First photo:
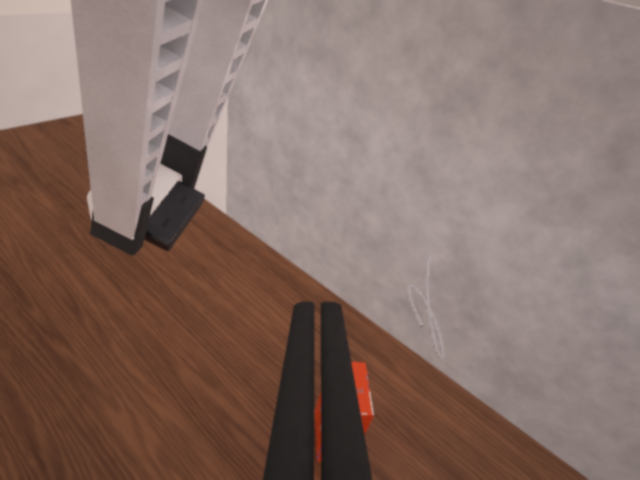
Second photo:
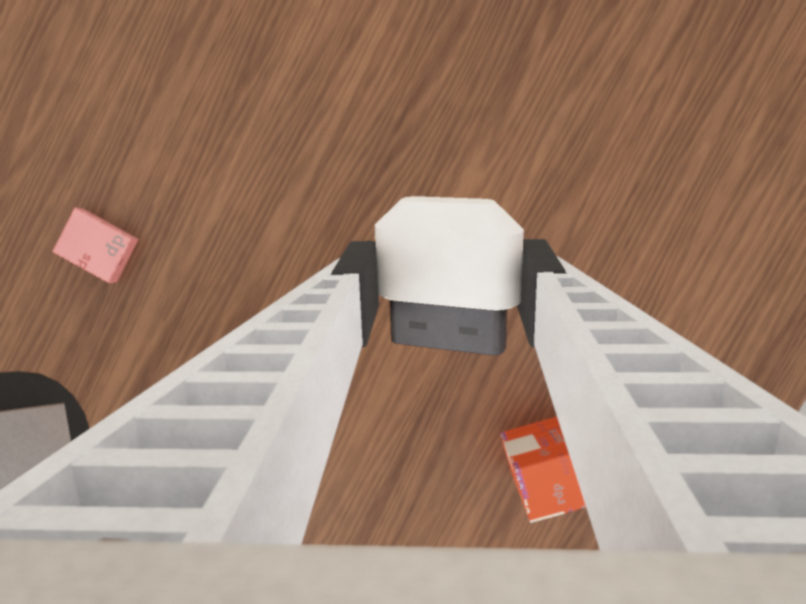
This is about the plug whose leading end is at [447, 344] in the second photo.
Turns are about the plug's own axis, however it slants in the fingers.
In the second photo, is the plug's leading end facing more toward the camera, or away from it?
away
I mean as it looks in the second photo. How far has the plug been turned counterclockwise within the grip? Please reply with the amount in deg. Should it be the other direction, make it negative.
-17
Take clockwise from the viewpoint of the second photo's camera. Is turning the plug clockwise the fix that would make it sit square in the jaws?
no
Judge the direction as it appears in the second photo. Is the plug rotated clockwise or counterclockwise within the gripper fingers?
clockwise
